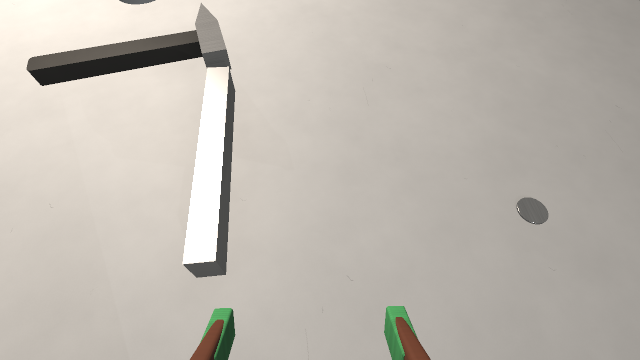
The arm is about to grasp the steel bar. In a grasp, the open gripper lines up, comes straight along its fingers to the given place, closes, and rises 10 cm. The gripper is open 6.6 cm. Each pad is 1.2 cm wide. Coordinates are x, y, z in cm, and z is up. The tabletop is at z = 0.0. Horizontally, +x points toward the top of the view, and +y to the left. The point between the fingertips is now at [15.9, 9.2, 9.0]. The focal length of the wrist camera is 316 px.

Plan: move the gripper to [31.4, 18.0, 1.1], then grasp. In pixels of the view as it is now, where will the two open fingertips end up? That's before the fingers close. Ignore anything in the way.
[180, 151] and [253, 151]

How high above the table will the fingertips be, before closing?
1.1 cm

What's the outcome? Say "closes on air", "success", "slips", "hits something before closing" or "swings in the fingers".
success

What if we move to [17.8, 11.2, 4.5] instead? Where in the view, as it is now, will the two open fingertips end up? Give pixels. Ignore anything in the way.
[221, 299] and [333, 298]

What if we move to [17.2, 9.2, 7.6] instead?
[244, 299] and [376, 298]

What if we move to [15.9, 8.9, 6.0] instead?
[251, 331] and [378, 329]

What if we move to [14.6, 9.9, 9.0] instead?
[214, 355] and [373, 352]
